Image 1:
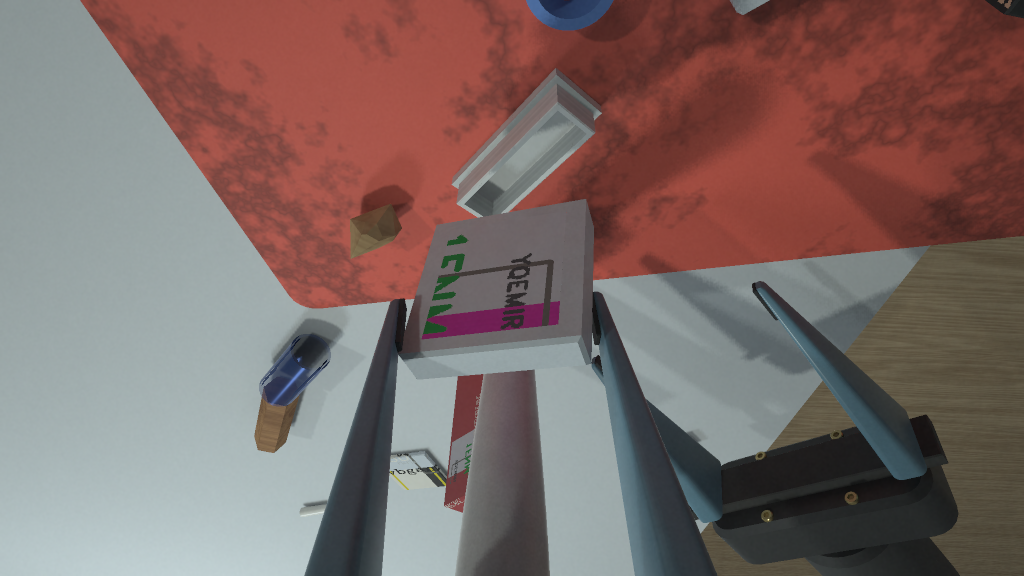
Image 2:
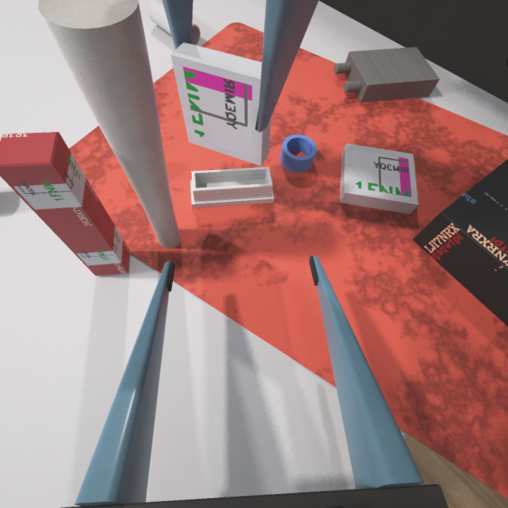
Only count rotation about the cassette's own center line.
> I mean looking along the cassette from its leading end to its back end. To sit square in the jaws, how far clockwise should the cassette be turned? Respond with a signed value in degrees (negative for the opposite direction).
-18
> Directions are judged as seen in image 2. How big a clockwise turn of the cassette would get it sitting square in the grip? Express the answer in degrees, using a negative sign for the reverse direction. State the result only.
+18
